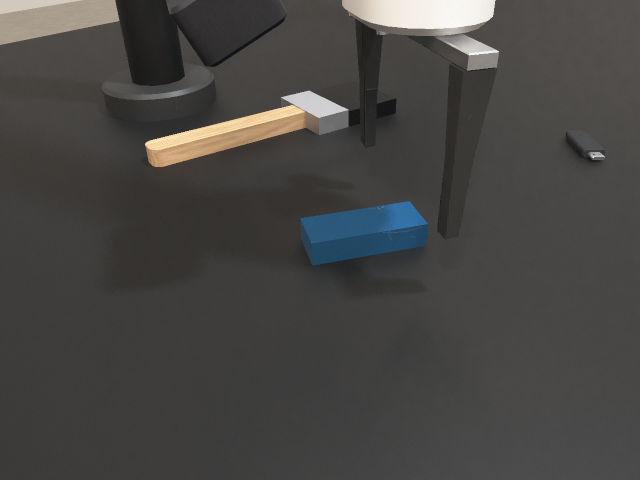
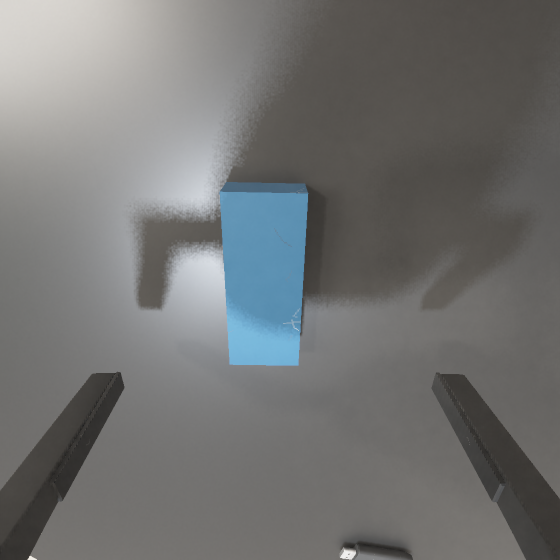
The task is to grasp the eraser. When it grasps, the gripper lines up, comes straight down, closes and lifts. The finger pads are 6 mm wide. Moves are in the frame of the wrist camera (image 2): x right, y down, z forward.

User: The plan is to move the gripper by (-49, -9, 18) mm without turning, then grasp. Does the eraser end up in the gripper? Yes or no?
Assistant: No
